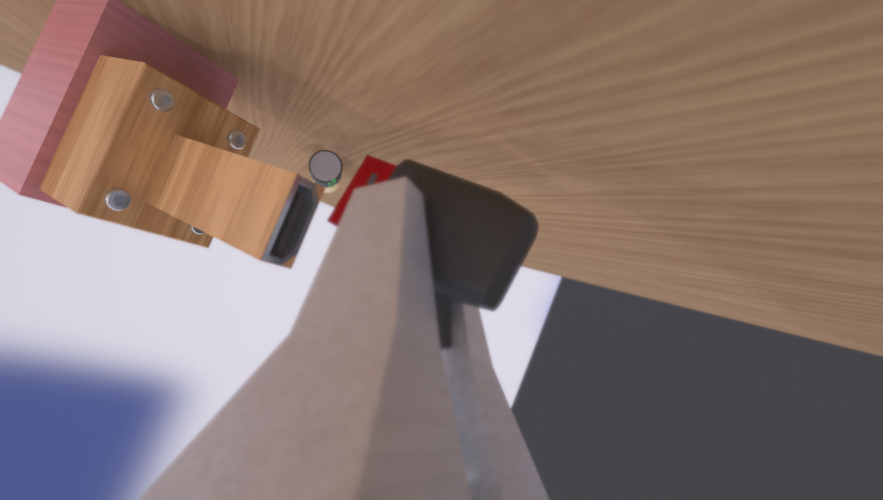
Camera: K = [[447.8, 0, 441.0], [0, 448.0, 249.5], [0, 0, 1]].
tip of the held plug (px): (352, 192)
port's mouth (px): (294, 222)
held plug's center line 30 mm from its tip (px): (493, 254)
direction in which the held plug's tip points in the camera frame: [-0.80, -0.37, 0.48]
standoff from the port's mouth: 9 mm
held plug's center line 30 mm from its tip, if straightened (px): (495, 238)
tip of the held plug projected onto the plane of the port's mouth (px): (320, 182)

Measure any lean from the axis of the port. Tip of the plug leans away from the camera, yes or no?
No

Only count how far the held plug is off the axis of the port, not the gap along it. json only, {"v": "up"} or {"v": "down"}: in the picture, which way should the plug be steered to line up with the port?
{"v": "down"}

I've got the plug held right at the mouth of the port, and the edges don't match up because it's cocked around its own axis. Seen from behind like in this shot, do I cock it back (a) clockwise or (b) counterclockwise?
b

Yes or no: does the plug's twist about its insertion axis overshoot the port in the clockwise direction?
Yes

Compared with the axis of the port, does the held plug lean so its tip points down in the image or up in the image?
up

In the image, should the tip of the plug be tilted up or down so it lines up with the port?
down

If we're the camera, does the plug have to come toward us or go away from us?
toward us

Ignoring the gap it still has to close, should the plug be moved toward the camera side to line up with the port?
Yes
